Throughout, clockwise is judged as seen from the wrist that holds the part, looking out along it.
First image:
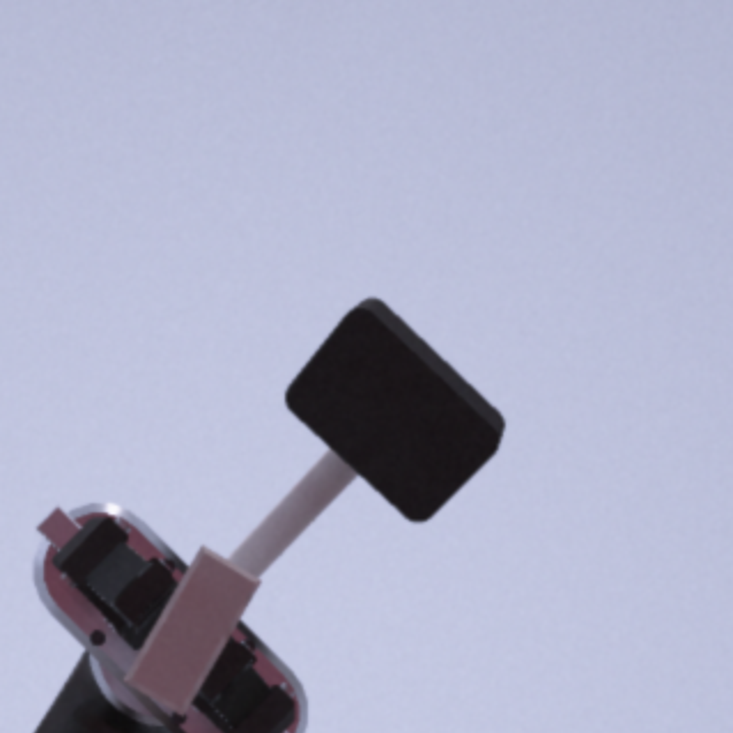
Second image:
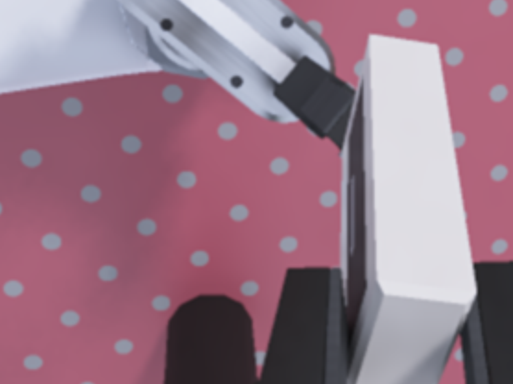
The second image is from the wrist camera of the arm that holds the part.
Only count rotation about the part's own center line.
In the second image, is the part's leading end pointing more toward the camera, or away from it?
away
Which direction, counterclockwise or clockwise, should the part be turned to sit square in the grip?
counterclockwise
